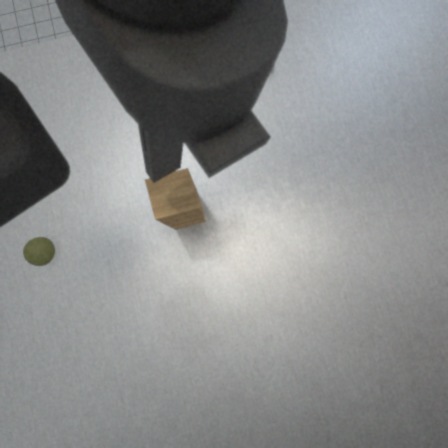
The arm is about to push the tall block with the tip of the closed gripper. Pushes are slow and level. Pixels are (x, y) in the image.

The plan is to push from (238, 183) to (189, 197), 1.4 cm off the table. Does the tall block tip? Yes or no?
No

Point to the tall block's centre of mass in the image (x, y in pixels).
(180, 204)
